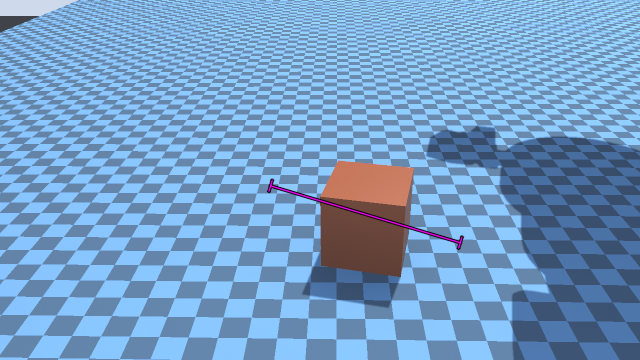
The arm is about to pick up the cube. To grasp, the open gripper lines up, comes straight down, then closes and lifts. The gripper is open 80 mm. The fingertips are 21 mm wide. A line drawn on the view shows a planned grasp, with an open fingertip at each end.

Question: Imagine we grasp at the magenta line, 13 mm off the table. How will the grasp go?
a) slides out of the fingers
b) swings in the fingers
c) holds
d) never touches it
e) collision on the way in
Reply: c
